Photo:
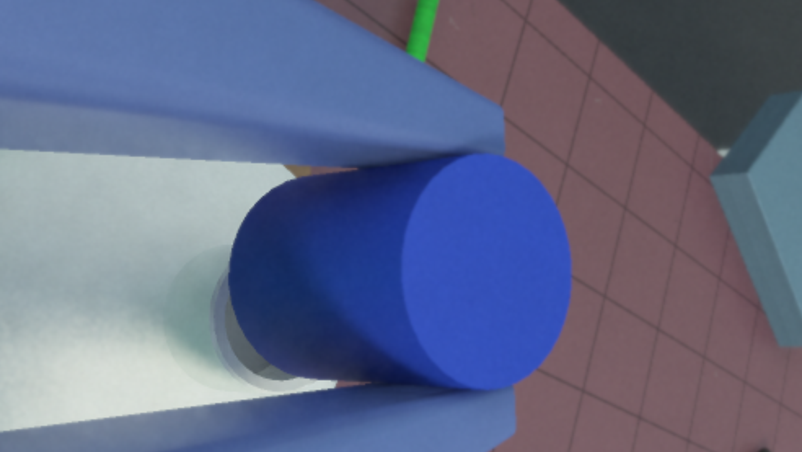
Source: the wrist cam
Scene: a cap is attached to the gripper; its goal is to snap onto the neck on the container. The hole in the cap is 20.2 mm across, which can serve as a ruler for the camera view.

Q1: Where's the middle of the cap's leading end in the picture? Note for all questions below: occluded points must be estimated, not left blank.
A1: [322, 277]
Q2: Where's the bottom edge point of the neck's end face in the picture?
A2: [285, 394]
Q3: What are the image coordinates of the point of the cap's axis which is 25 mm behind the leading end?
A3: [469, 272]
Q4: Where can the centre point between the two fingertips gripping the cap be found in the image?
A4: [466, 272]
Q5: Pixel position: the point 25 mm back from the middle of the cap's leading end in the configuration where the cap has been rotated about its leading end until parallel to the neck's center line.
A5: [469, 271]
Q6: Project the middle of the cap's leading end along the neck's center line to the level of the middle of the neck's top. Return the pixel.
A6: [282, 278]
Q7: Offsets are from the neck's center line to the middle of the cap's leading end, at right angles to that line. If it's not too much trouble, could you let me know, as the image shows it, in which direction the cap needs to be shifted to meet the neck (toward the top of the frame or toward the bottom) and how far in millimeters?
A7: Toward the bottom of the frame, 4.8 mm
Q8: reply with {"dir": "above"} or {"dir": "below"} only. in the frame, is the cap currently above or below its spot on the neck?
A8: {"dir": "above"}
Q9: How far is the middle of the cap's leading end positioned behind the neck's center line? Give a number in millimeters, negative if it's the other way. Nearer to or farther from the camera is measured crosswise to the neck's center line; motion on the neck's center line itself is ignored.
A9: -0.2
